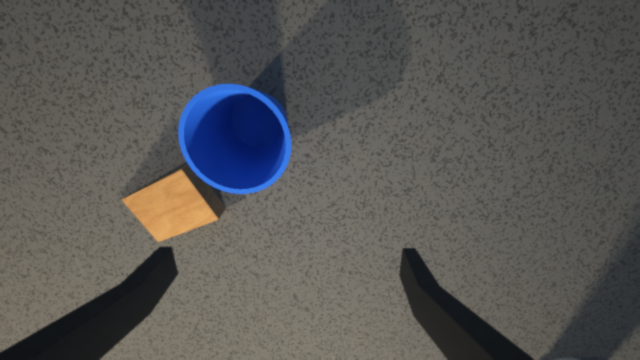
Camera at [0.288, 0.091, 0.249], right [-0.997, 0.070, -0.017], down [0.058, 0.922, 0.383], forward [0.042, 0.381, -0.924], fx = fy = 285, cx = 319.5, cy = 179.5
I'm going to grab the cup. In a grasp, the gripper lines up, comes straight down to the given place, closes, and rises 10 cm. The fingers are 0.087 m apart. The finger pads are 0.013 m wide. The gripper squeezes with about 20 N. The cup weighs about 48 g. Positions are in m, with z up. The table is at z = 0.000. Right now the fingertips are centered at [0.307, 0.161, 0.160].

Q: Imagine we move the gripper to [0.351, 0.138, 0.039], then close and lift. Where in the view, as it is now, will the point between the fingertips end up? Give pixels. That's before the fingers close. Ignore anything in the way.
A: [244, 134]

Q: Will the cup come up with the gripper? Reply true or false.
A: true

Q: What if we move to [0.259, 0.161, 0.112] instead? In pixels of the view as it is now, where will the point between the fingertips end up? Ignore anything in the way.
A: [387, 198]

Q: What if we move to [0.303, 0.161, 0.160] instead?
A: [298, 260]

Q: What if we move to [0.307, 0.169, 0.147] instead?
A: [292, 256]

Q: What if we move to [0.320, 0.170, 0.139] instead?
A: [265, 248]

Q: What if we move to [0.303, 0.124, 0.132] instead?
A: [294, 147]

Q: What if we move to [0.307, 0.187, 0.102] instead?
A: [303, 234]

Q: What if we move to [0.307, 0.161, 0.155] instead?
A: [288, 253]

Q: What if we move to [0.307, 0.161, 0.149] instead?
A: [290, 244]
